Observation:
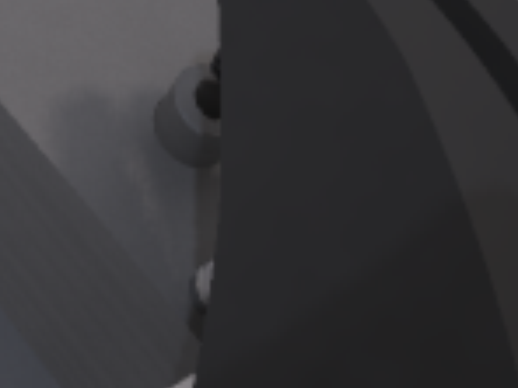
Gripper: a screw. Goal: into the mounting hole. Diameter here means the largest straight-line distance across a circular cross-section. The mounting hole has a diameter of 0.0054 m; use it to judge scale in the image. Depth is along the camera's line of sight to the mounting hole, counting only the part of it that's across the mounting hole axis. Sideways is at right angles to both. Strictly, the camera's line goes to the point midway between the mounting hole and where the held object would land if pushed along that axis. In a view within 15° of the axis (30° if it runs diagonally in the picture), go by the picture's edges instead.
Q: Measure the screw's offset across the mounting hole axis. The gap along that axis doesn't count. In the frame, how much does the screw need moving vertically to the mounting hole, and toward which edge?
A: 1.2 mm, toward the bottom edge
